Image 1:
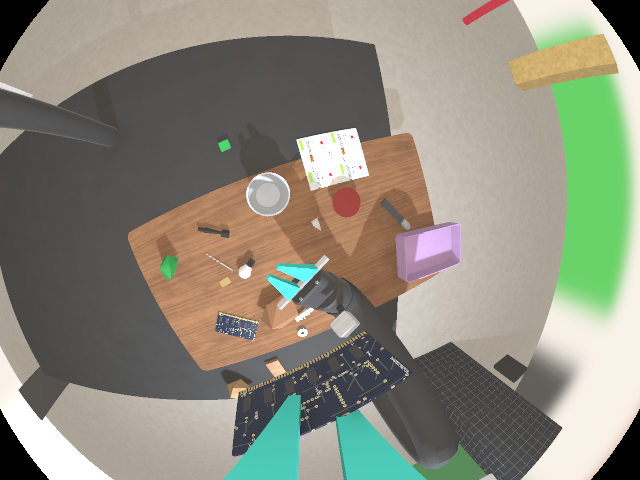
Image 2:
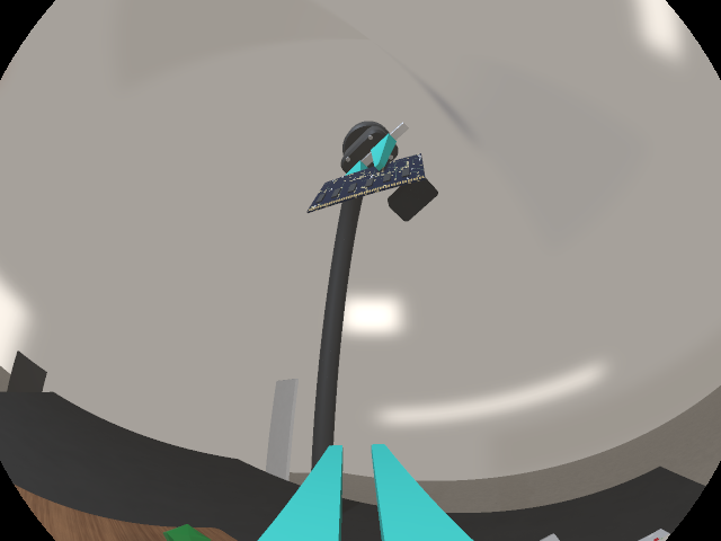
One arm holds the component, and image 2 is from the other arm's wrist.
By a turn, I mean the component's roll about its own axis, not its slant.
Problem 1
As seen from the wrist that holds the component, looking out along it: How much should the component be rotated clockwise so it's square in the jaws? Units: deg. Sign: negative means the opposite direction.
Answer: 24
